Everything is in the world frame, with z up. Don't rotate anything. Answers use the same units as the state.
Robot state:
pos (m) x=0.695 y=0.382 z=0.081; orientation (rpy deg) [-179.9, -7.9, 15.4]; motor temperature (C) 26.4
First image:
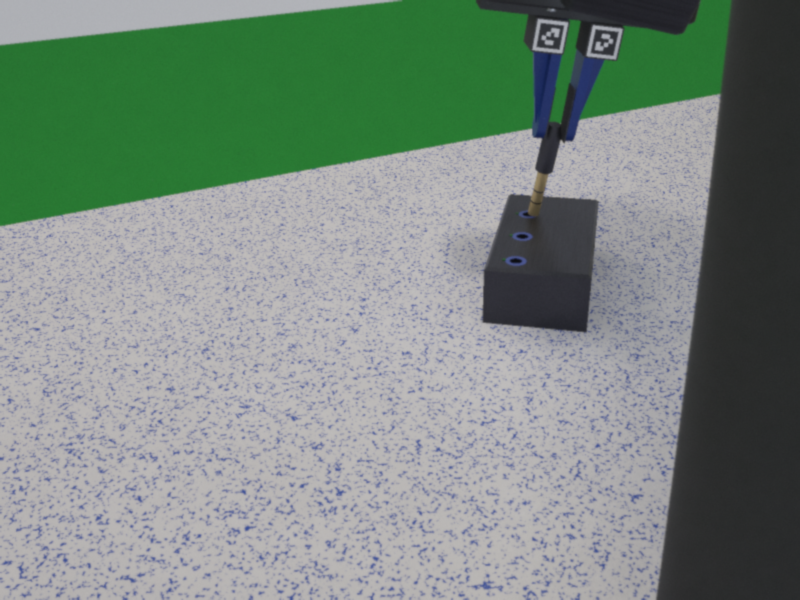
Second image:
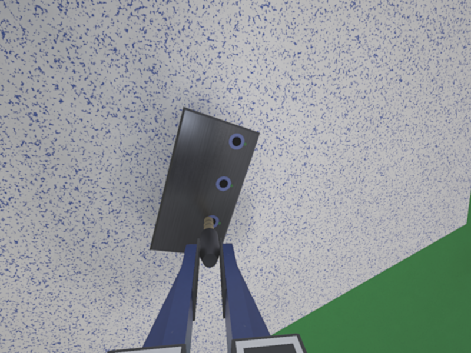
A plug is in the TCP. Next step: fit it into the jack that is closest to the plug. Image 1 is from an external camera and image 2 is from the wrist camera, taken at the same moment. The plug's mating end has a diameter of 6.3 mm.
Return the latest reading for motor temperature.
26.4 C

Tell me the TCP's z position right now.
0.081

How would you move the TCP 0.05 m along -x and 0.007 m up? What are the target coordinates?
x=0.645 y=0.382 z=0.088
